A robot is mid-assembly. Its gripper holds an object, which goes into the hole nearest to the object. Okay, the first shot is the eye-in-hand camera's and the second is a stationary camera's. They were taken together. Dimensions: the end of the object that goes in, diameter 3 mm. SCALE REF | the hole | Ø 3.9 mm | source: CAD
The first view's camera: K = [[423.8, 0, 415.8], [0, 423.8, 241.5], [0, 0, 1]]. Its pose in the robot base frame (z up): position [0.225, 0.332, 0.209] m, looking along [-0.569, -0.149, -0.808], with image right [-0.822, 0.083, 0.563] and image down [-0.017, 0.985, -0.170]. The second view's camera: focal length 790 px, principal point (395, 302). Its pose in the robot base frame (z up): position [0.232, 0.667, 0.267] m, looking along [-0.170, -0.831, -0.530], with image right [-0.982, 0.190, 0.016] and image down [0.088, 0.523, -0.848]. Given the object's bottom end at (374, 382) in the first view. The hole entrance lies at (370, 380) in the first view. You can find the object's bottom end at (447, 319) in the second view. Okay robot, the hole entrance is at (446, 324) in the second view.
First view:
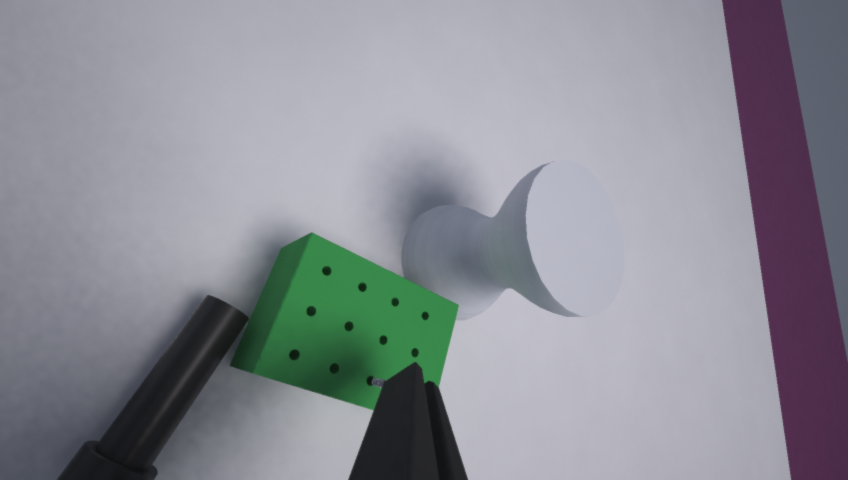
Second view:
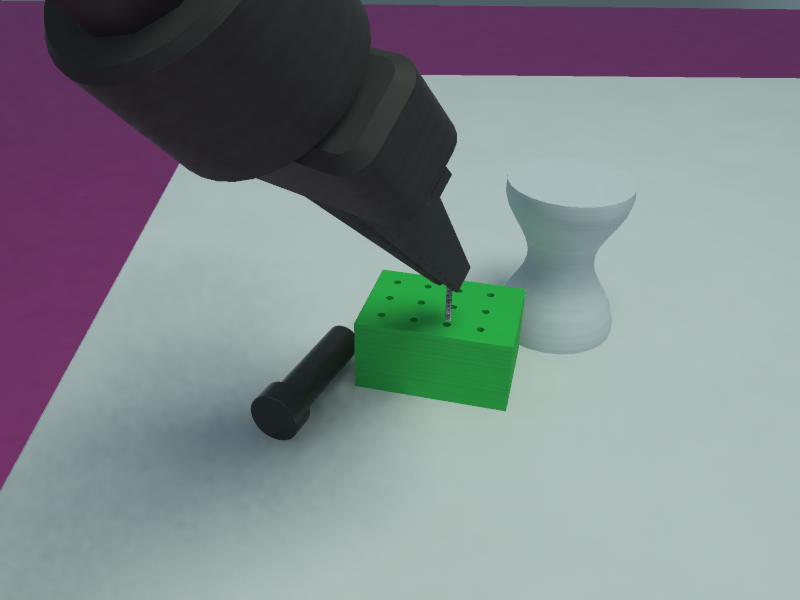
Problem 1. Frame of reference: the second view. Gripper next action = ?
It's lined up and straight, so guide it straight in.
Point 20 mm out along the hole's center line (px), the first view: (397, 386)
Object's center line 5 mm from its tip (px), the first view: (381, 383)
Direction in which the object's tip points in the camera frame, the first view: [-0.56, 0.17, 0.81]
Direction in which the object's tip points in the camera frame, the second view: [-0.02, 0.85, 0.53]
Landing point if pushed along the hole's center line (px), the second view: (447, 324)
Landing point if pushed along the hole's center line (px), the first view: (371, 381)

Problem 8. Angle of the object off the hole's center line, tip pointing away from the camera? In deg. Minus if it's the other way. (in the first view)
0
